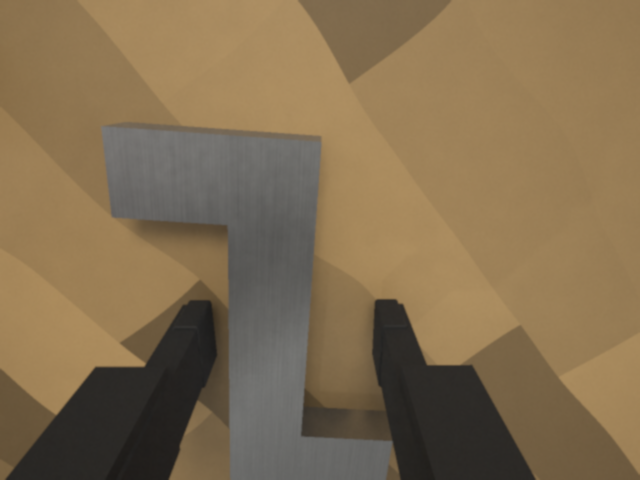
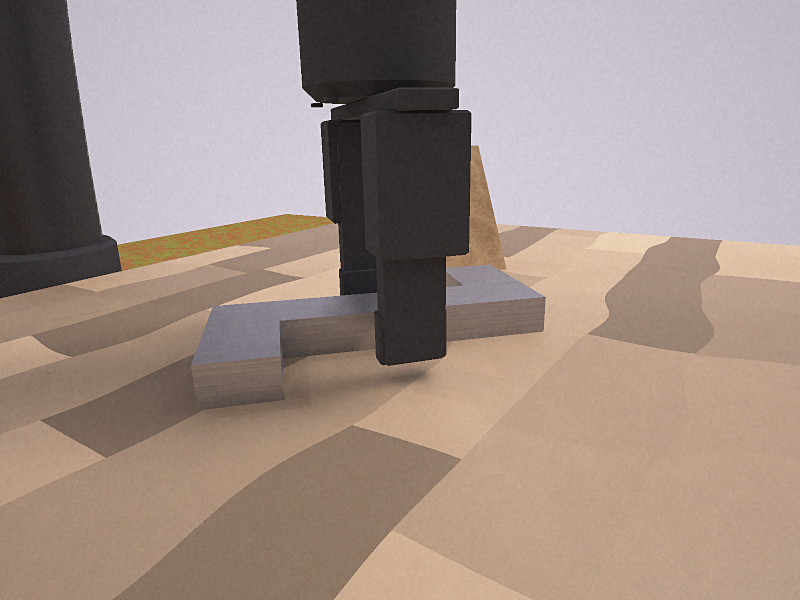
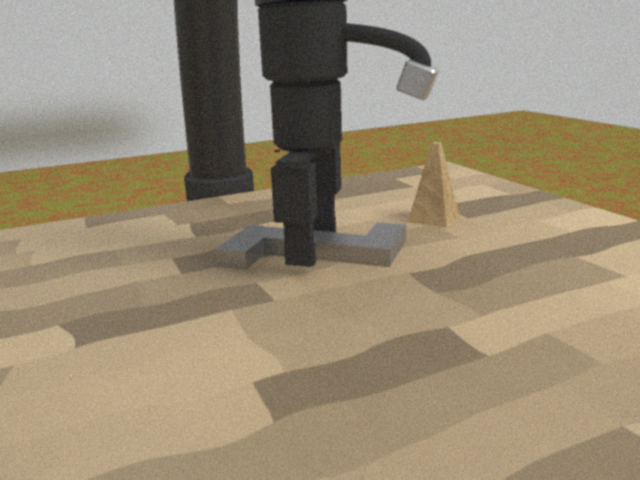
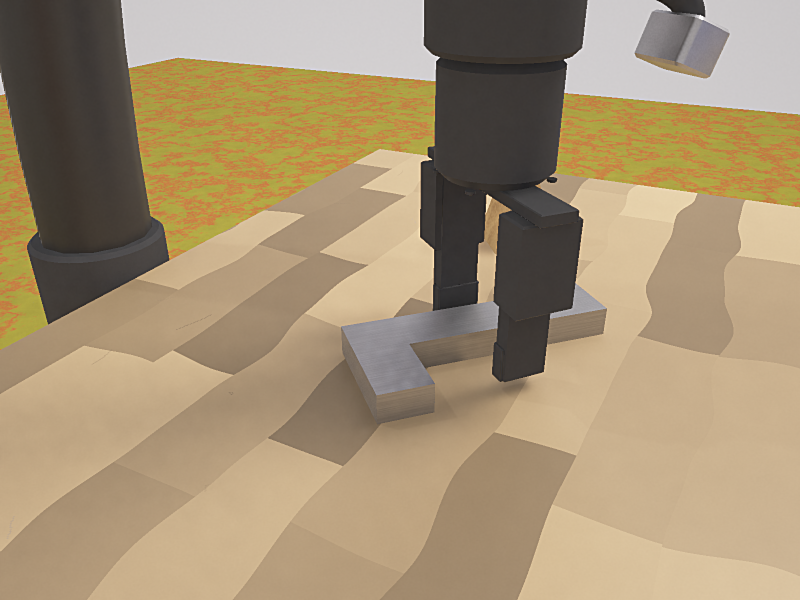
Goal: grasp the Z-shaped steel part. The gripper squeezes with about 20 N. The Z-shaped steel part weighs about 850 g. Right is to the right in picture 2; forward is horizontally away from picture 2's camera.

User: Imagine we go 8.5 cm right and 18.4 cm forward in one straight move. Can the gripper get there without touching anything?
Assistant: No.
